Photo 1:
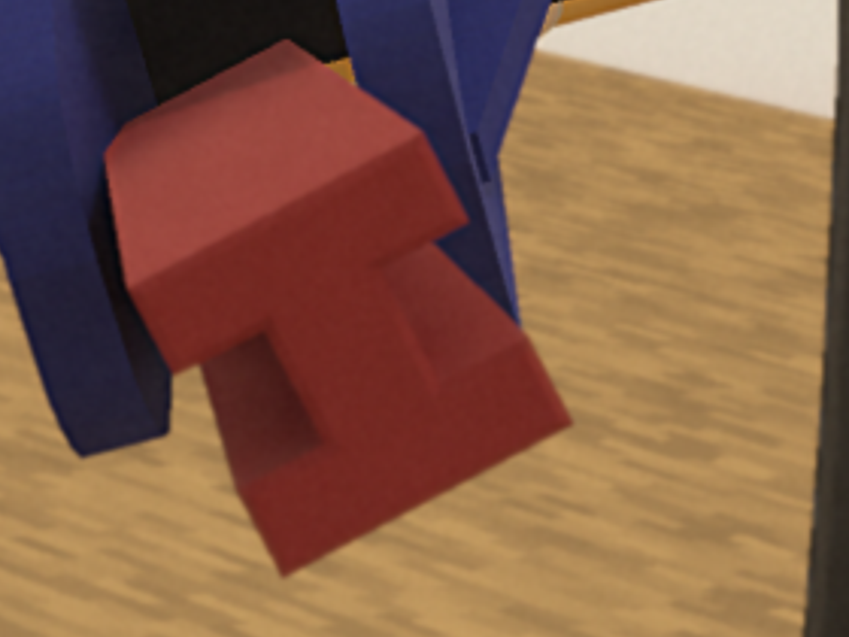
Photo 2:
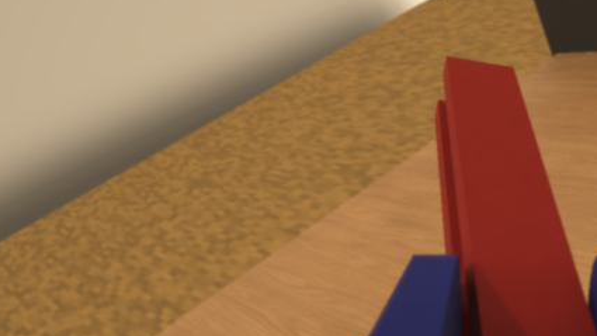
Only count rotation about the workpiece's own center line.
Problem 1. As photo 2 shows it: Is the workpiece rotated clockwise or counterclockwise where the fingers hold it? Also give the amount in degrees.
clockwise, 13 degrees
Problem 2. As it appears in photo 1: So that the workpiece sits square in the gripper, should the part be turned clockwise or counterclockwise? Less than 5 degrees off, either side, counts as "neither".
clockwise
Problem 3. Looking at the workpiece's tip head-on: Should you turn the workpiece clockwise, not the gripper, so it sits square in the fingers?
yes
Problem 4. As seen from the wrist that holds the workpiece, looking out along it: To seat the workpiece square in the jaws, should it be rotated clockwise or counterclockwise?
counterclockwise
